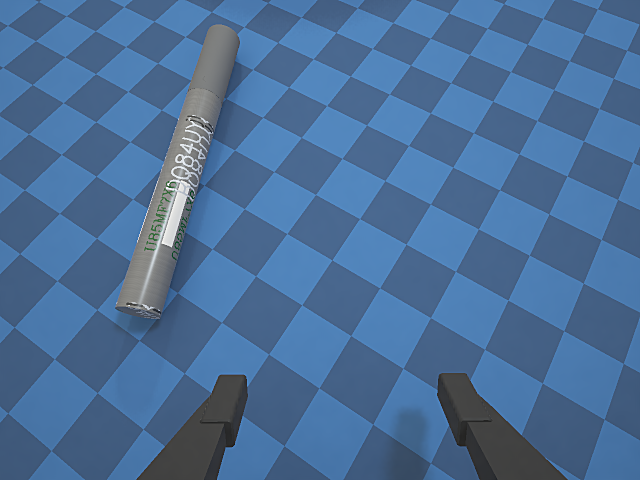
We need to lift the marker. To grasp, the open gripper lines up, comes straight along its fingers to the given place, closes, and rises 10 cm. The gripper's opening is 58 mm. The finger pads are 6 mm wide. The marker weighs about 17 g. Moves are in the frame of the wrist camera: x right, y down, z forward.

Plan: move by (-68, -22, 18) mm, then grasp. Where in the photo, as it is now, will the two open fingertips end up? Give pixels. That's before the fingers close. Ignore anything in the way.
(62, 305) and (228, 304)

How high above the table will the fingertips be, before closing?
16 mm

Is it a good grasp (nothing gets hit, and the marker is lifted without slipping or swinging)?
No

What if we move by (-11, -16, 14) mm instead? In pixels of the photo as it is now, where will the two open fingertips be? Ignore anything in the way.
(221, 325) and (393, 323)

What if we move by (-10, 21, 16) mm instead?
(225, 430) and (394, 429)
